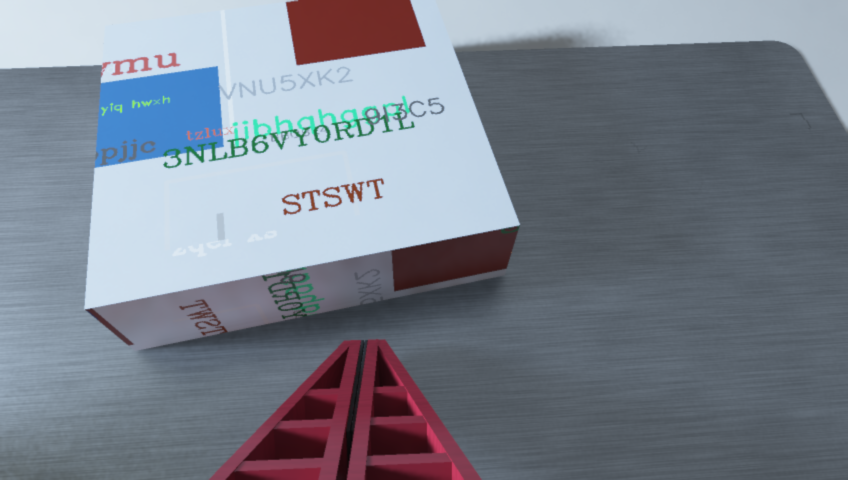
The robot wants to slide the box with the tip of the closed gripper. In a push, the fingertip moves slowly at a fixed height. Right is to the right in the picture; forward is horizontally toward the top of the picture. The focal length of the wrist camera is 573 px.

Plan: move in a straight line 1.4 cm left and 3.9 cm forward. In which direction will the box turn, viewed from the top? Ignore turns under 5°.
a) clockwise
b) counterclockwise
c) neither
c

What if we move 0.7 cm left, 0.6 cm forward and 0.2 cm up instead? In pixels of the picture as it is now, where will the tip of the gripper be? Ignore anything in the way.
(337, 337)

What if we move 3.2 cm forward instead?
(371, 250)

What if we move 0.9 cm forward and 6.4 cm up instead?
(340, 176)
